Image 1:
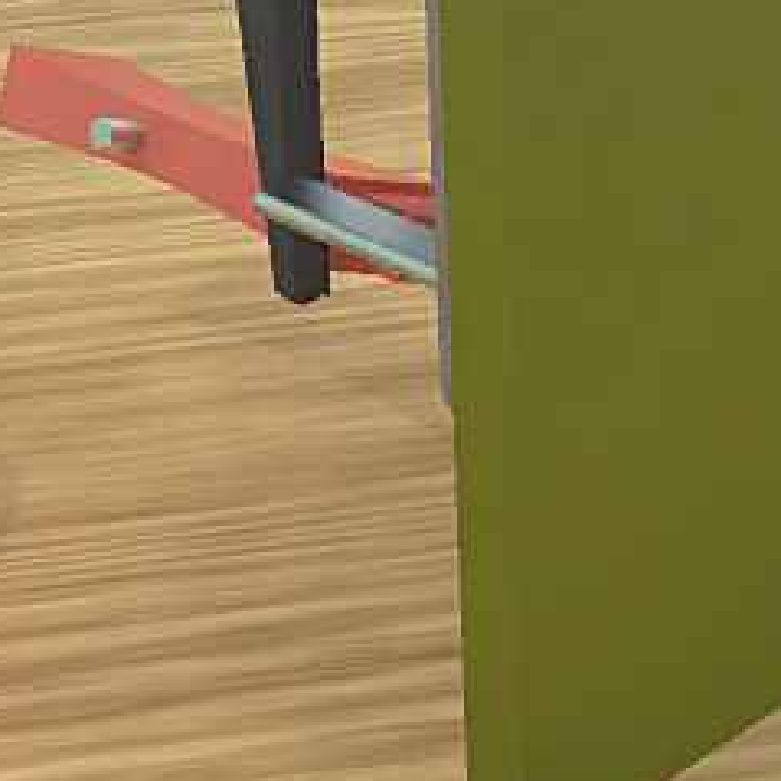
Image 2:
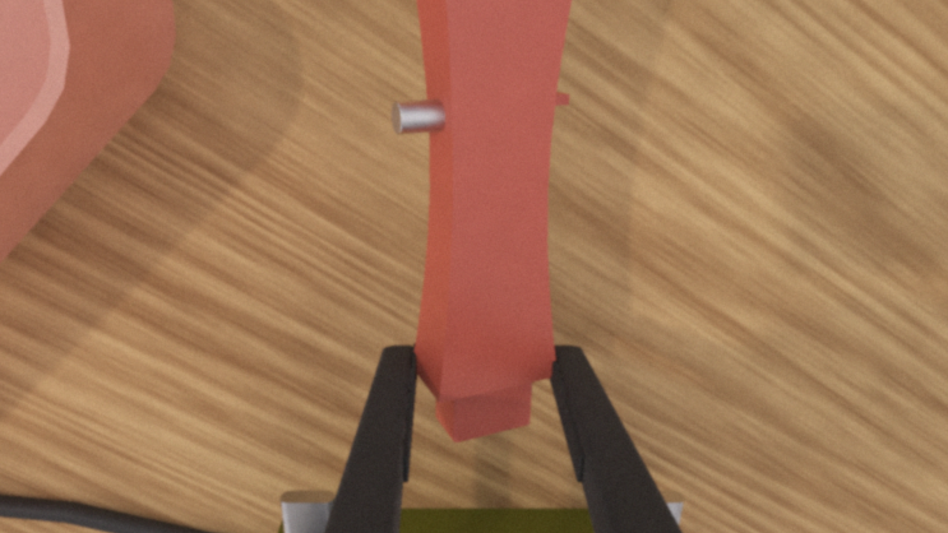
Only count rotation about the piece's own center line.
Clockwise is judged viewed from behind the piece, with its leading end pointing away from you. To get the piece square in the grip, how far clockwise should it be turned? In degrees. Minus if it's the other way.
23

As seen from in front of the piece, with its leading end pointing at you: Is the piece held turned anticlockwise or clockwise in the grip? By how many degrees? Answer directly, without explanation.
Clockwise, 23°

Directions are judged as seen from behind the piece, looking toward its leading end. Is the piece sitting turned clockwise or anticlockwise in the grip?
Anticlockwise

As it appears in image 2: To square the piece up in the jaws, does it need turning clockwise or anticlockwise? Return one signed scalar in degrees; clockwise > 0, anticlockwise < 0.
23
